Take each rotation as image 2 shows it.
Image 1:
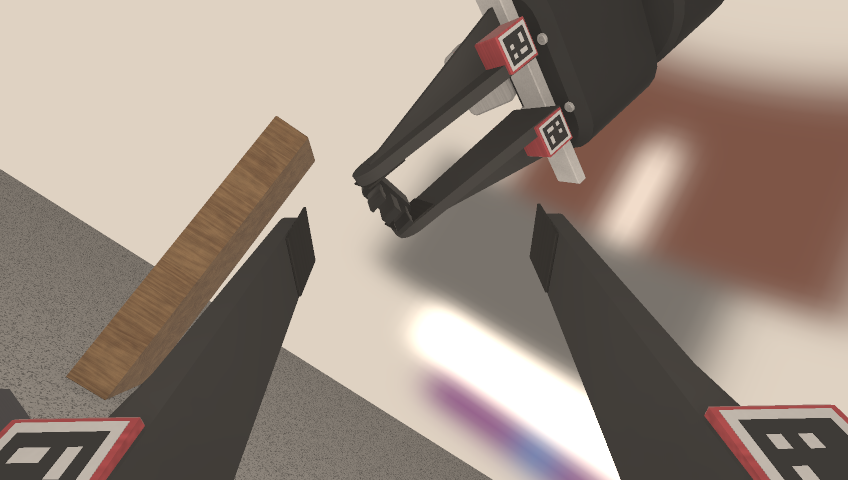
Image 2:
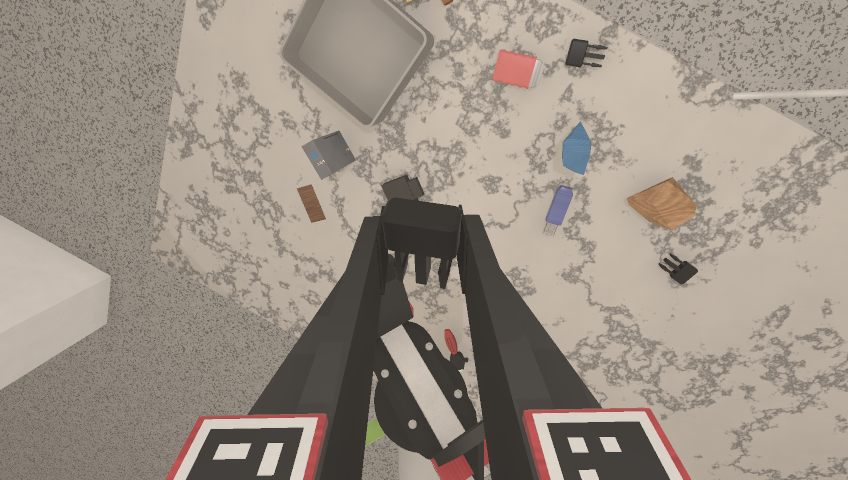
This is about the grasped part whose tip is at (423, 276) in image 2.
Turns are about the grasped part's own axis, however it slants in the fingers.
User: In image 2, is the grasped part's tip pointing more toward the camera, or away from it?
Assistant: away
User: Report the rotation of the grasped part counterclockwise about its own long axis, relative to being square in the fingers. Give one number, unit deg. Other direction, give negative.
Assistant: -13.1
